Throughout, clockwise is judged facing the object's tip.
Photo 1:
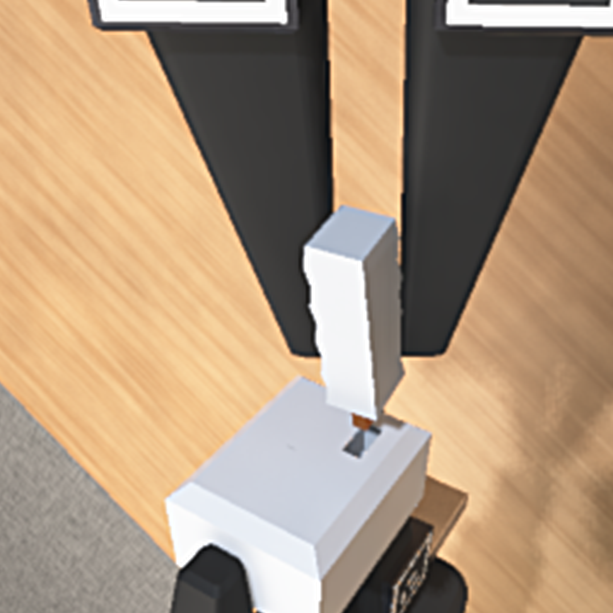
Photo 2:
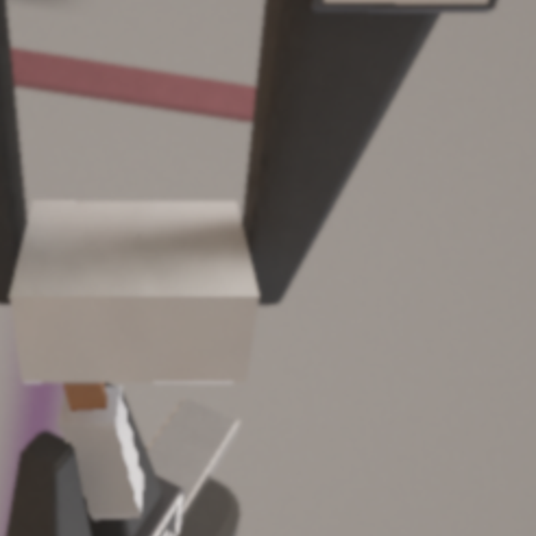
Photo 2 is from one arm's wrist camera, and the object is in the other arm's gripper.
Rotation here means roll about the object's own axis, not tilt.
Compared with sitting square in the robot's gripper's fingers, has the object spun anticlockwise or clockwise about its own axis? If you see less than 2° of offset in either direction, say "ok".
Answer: anticlockwise
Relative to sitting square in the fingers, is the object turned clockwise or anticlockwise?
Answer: anticlockwise
